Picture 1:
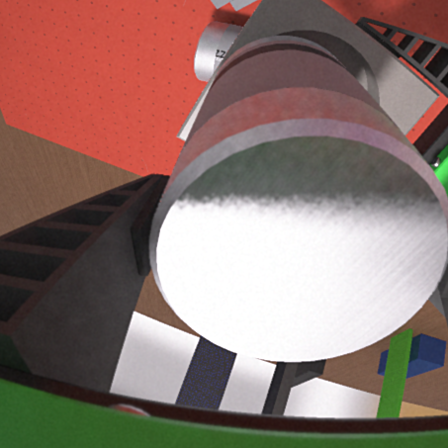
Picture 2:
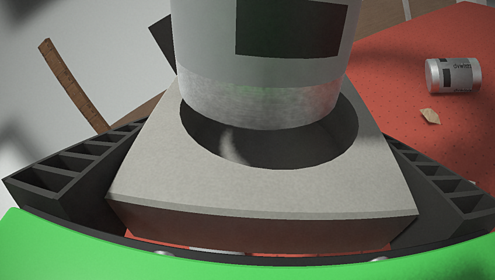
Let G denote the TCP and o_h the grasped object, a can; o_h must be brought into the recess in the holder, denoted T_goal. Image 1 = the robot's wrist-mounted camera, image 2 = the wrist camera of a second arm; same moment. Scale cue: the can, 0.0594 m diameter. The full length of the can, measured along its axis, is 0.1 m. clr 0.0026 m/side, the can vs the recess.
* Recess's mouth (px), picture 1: [304, 106]
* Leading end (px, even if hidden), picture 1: [282, 106]
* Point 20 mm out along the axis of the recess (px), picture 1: [308, 122]
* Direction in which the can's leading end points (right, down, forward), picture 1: [-0.03, -0.57, 0.82]
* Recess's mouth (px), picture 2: [271, 101]
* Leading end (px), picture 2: [259, 83]
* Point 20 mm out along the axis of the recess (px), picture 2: [276, 47]
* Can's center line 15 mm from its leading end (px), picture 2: [261, 46]
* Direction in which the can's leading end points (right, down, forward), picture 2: [-0.04, 0.74, 0.67]
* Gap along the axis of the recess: 2.4 mm
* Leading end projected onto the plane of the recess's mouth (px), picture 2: [258, 89]
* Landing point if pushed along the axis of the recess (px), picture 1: [281, 104]
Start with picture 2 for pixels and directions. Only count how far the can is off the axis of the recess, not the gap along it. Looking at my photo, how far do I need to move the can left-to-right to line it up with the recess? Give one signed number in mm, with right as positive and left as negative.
+5.0 mm
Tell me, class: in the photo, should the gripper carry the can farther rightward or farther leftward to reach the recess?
It should carry it farther rightward.
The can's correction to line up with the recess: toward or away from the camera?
Toward
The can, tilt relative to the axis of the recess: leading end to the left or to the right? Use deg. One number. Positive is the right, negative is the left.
0
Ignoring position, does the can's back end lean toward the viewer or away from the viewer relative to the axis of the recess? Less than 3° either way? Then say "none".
none
